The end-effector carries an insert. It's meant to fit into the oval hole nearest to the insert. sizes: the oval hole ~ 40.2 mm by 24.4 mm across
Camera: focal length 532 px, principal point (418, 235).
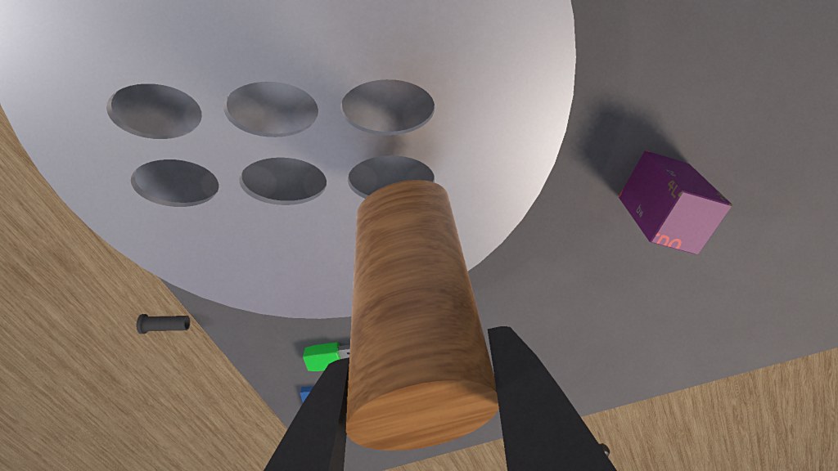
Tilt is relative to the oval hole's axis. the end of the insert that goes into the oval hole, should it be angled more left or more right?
right
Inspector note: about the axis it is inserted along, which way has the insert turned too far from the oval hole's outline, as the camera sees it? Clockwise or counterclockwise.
counterclockwise
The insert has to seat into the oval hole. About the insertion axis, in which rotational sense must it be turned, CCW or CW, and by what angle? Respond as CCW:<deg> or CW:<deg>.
CW:15
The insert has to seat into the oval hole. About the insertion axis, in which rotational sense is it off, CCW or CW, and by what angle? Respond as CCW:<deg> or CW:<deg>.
CCW:15
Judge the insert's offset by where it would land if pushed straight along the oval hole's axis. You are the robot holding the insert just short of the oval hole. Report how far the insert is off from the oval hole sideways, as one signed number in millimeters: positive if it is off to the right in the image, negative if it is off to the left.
+6 mm
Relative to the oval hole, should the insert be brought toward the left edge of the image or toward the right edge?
It should be brought toward the left edge.
